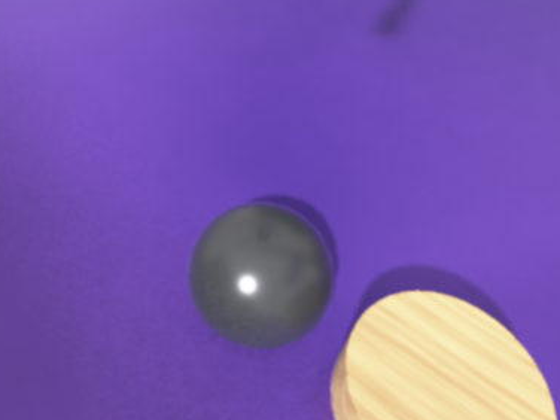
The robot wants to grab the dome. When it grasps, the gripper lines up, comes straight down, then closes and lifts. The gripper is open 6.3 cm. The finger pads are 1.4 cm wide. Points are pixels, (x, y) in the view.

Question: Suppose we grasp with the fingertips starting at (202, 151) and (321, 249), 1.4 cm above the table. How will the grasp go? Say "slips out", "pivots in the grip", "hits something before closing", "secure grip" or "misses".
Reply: hits something before closing
